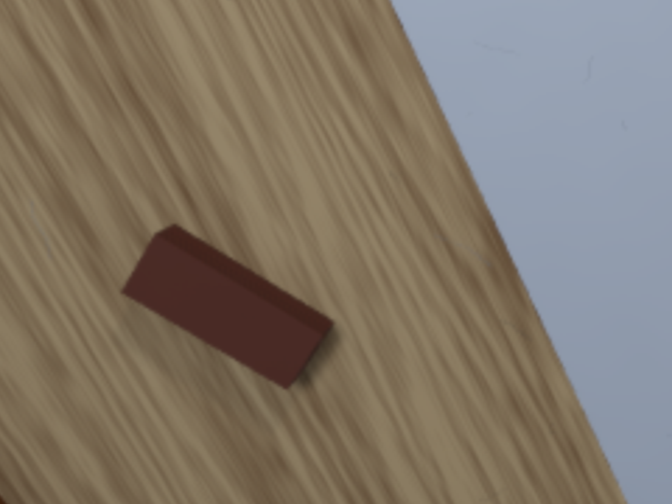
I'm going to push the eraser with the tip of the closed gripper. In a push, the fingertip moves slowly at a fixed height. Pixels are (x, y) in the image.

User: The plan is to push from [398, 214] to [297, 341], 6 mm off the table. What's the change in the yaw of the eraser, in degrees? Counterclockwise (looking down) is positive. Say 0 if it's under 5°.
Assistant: -28
